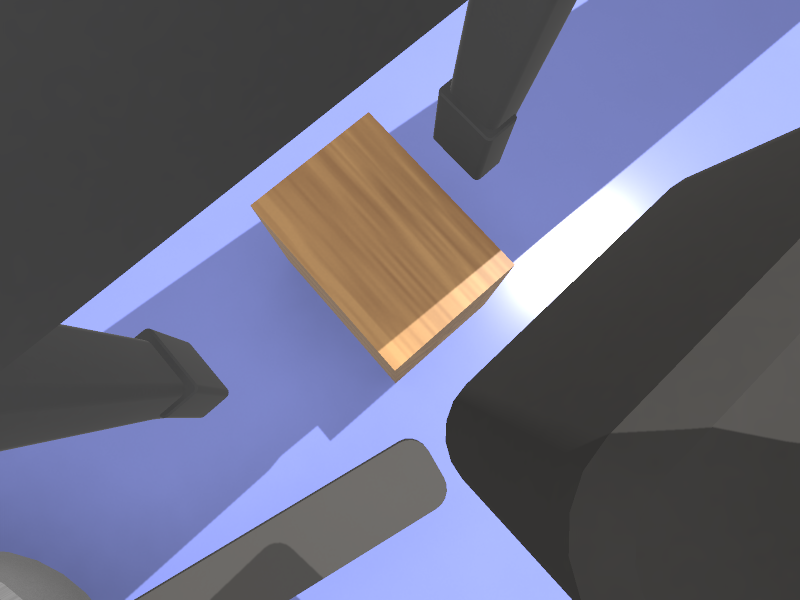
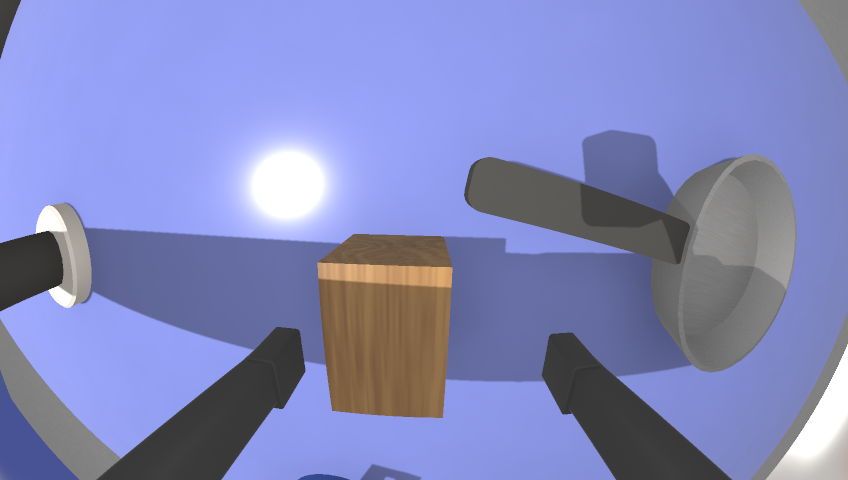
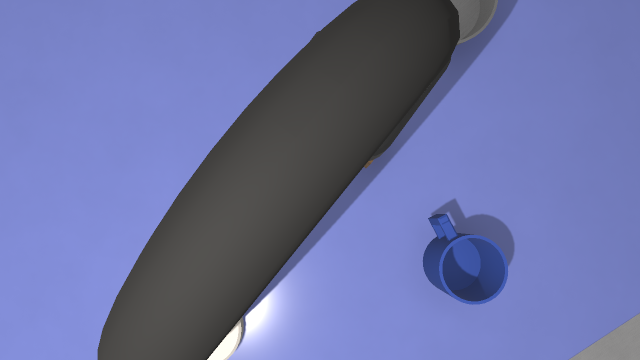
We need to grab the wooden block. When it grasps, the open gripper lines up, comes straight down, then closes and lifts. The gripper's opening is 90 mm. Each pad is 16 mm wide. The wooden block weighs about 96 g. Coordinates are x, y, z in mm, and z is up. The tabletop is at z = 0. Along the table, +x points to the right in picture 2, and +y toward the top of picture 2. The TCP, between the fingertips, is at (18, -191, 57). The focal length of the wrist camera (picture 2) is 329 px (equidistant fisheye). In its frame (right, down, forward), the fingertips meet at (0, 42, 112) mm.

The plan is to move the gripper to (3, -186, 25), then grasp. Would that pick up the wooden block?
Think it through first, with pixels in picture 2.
Open fingertips: (295, 307) and (491, 313)
Their height above the table: 25 mm
Way in: clear.
The fingers overlap it by 32 mm from their tips.
Width at the pads: 44 mm
Once gripped, the pads press on it head-on.
Weight: about 96 g
Center of mass: (392, 317), 1 mm horizontally from the middle of where it's gripped
The pads can hold that.
Answer: Yes

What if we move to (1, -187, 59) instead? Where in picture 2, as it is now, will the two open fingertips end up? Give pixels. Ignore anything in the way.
(258, 339) and (500, 352)

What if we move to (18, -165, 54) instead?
(297, 284) and (550, 289)

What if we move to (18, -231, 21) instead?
(337, 383) and (511, 386)

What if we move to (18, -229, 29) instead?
(333, 389) and (515, 392)

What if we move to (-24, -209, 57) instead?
(223, 377) and (430, 401)

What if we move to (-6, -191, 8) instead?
(293, 301) and (466, 308)

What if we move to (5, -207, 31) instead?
(301, 352) and (494, 360)
